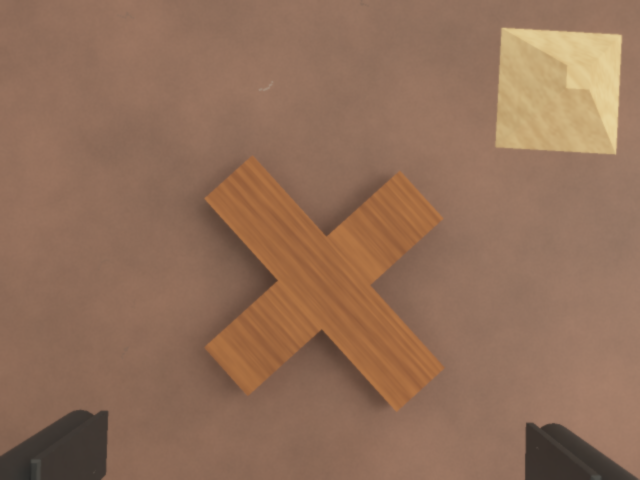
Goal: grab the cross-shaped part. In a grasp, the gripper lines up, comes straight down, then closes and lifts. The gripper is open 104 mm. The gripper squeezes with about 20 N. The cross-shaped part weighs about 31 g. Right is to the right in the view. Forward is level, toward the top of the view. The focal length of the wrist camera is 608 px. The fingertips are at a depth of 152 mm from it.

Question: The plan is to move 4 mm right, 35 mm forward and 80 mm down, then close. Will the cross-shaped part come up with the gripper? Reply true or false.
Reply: true

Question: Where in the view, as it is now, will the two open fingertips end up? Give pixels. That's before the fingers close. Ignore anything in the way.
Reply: (193, 284) and (464, 292)

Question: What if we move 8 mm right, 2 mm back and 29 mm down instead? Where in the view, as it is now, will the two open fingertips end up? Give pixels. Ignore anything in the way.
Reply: (169, 419) and (519, 429)

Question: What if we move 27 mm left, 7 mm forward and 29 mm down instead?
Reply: (52, 387) and (401, 397)

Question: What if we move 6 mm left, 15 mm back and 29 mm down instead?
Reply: (122, 464) and (473, 474)

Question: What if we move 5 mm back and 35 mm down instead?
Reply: (147, 424) and (486, 434)

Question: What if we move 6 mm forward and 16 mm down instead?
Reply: (127, 403) and (505, 413)

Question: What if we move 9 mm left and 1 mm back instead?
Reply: (70, 446) and (487, 458)

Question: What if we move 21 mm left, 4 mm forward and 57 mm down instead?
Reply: (106, 379) and (409, 388)
